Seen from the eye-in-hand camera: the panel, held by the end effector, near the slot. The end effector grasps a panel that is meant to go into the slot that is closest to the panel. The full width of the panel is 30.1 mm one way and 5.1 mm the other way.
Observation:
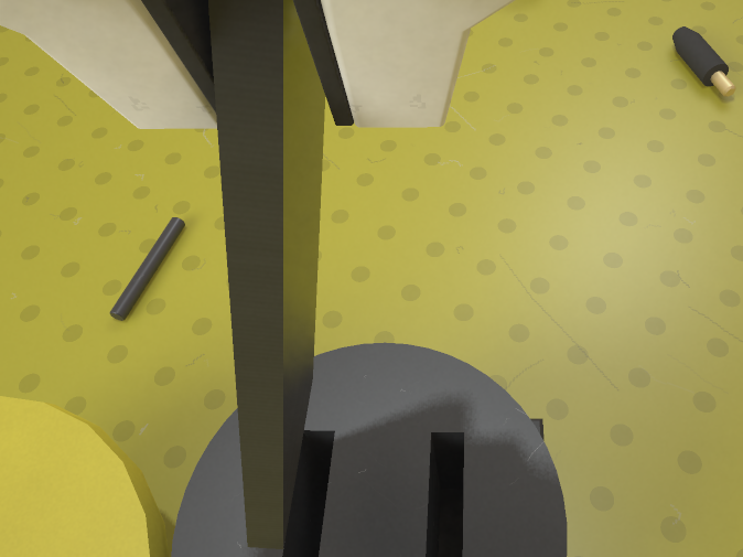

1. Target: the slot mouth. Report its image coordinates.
(307, 511)
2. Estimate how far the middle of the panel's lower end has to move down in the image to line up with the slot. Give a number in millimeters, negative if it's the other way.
1.1
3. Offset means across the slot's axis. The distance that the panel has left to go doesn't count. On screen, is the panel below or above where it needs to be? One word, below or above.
above
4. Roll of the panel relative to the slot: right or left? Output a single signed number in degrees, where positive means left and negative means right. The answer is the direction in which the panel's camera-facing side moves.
-1
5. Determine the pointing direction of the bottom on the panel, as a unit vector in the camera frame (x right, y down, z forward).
[-0.15, 0.76, 0.64]
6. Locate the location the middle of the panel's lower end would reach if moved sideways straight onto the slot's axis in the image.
(270, 462)
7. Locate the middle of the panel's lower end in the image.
(283, 454)
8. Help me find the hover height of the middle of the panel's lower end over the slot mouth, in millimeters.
28.1
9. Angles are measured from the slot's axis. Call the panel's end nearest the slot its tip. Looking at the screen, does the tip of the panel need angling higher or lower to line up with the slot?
Higher
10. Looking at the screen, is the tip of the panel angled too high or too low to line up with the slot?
Too low
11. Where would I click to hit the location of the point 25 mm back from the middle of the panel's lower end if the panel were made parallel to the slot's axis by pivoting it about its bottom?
(239, 388)
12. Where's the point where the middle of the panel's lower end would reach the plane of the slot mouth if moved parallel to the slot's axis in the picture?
(317, 505)
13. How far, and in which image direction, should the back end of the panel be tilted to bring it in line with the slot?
11° to the left
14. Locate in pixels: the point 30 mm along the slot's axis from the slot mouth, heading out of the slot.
(267, 457)
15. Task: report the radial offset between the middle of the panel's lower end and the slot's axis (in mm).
2.2
